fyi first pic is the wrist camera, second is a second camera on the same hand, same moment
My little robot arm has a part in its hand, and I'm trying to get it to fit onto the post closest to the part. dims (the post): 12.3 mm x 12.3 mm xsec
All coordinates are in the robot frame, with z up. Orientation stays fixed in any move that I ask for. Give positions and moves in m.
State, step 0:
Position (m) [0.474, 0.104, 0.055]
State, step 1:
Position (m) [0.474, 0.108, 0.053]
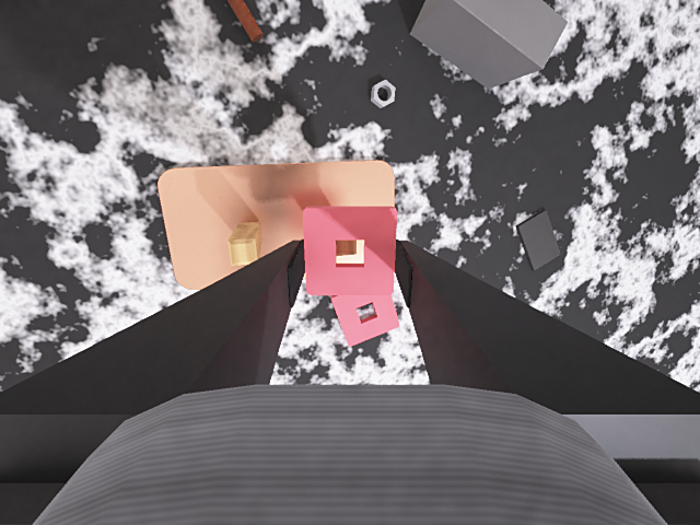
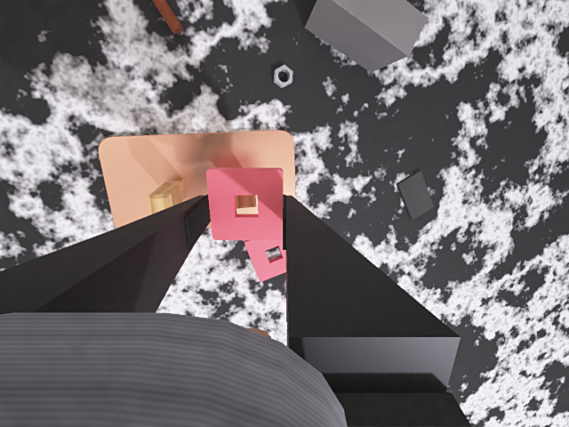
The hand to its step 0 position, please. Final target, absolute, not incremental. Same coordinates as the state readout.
[0.474, 0.104, 0.055]
